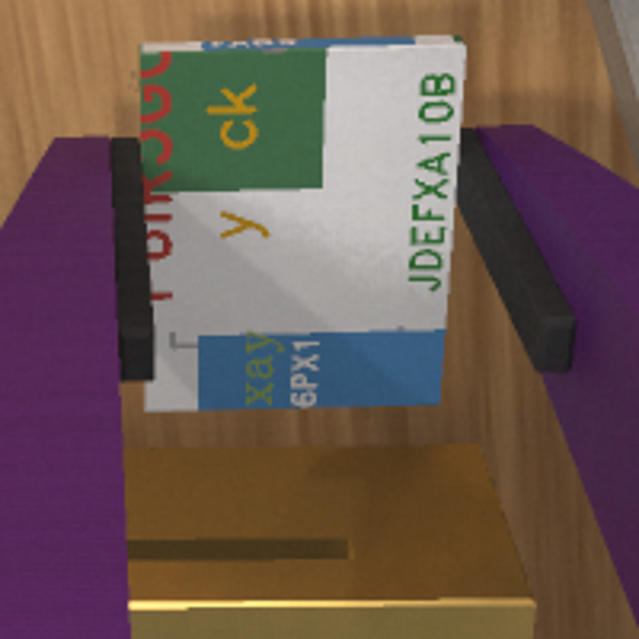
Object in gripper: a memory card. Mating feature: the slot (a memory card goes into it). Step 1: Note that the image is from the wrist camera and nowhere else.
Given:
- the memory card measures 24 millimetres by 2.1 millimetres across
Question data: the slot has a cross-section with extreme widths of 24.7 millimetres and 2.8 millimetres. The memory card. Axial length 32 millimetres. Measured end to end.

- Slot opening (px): (212, 549)
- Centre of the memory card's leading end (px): (290, 402)
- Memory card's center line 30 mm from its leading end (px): (300, 68)
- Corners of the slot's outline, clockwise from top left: (73, 540), (350, 537), (354, 559), (72, 561)
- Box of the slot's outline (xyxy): [72, 537, 354, 561]
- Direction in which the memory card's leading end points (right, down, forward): [0.03, 0.92, 0.40]
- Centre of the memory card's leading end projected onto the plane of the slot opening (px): (285, 567)
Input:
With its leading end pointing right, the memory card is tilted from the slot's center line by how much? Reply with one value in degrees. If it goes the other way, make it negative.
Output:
0
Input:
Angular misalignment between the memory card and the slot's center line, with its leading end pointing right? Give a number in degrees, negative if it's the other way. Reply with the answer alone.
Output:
0
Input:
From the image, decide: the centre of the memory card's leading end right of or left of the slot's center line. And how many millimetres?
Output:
Right, 6.4 mm
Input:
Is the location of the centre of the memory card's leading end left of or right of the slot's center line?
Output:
Right
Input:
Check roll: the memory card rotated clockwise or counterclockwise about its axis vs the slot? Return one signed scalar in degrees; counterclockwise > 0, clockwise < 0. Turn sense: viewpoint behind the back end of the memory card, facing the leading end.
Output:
1
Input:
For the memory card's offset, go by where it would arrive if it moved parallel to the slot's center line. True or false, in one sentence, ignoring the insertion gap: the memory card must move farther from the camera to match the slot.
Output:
True, it must move farther from the camera.
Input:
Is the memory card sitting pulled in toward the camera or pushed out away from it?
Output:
Pulled in toward the camera, 1.8 mm.
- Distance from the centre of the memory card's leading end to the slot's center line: 6.7 mm
